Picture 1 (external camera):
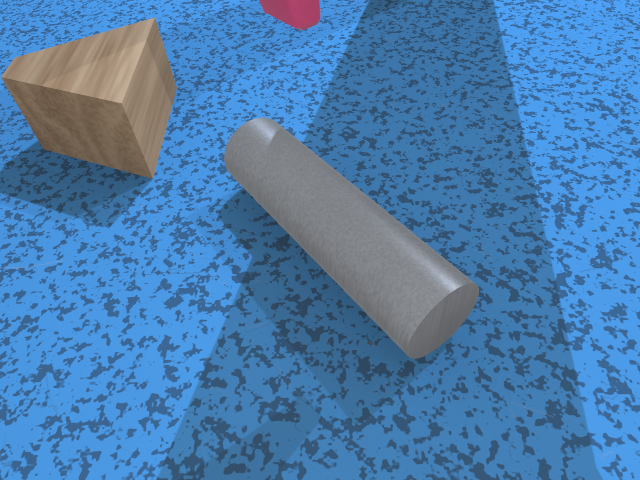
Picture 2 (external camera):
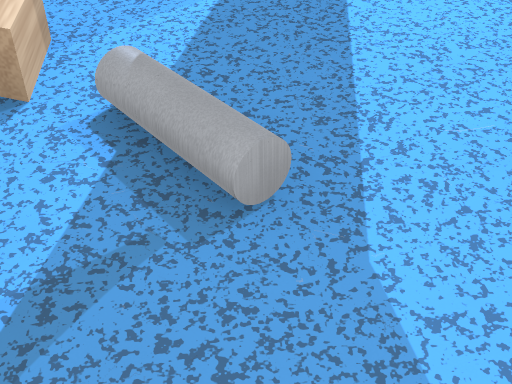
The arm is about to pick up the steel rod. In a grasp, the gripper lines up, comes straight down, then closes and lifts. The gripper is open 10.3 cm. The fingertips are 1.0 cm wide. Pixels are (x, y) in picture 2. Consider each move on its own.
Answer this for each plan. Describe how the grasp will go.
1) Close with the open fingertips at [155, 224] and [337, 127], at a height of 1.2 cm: It swings in the fingers, since they grip too far from its center of mass.
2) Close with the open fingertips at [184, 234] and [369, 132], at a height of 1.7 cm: The fingers miss it, and close on air.
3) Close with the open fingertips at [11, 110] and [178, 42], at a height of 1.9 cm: It slips out as the fingers close.
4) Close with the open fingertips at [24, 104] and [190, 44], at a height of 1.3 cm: The fingers miss it, and close on air.
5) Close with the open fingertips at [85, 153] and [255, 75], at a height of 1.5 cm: It's held firmly, and lifts cleanly.
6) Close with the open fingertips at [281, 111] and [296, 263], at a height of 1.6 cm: A finger catches its edge, and pushes it aside.
